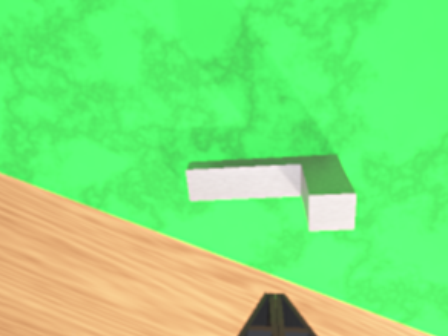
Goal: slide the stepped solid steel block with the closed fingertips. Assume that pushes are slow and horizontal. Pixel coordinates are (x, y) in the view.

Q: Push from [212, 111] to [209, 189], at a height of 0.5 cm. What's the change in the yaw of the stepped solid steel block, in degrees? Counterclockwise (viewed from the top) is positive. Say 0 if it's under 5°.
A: 24
